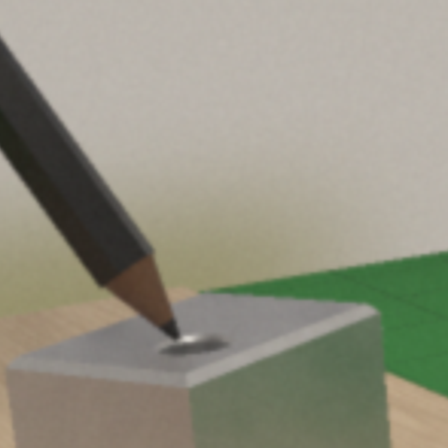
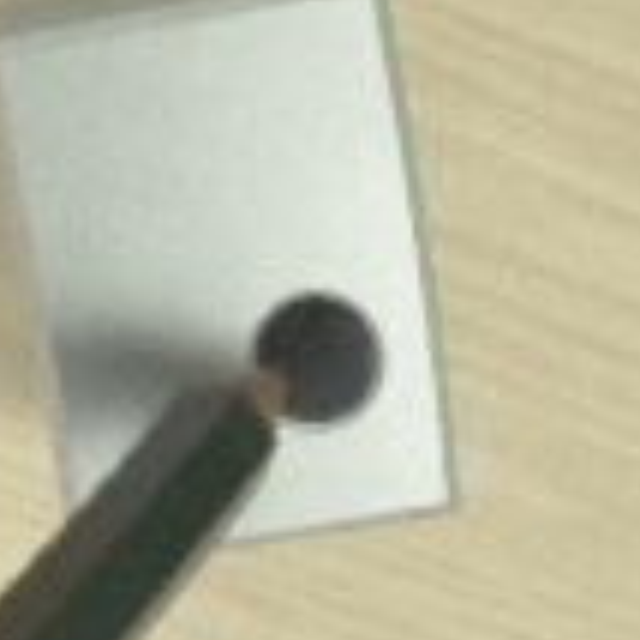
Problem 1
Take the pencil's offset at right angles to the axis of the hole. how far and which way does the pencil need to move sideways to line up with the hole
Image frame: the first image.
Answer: 2.3 mm right
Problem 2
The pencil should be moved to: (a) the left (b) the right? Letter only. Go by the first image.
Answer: b
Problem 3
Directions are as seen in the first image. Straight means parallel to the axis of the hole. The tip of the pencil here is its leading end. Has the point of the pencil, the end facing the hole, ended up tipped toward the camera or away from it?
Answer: Toward the camera
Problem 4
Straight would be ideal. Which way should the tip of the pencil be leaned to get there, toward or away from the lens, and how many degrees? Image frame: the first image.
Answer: Away from the lens, 14°
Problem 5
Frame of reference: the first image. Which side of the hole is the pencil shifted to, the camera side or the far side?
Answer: The far side, 2.4 mm.
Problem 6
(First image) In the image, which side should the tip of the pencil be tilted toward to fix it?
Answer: Left
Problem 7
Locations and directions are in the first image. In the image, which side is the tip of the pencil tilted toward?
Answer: Right
